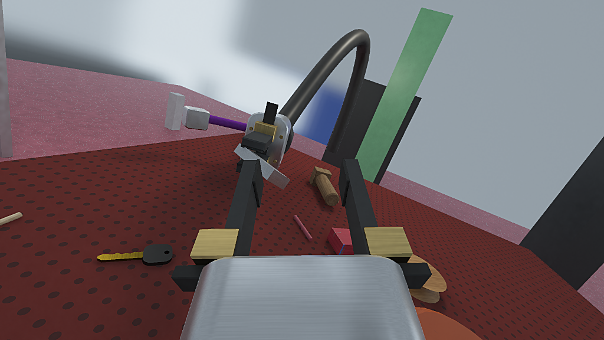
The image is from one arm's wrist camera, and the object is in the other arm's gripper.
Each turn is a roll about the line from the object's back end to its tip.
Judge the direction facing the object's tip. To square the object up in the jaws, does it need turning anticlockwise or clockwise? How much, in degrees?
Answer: 25.6° anticlockwise
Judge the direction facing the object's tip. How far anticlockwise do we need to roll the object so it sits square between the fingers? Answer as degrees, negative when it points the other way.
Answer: +25.6
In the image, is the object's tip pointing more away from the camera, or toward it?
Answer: Toward
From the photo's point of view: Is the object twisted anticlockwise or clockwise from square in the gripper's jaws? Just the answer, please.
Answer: Clockwise
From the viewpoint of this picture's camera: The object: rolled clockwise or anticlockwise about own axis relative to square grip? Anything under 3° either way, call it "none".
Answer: Clockwise
